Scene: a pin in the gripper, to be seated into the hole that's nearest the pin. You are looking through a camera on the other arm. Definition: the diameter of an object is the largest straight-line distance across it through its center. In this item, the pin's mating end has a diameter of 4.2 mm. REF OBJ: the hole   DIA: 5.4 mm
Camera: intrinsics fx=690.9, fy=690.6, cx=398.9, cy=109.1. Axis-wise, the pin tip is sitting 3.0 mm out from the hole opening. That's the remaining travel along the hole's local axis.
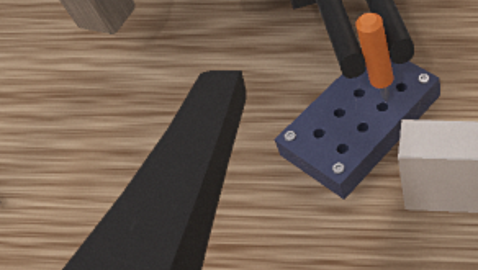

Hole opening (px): (382,106)
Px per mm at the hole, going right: 2.1
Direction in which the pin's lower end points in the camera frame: [0.12, 0.58, 0.81]
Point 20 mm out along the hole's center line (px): (378,80)
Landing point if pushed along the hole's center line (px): (387,106)
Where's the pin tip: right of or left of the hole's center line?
Right
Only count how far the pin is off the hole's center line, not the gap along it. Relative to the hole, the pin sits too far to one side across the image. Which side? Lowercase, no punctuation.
right
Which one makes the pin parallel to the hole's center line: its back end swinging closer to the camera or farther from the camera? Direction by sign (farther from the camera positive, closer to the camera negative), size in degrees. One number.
+1
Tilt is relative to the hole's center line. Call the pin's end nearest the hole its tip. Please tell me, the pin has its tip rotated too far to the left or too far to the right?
Too far to the right.
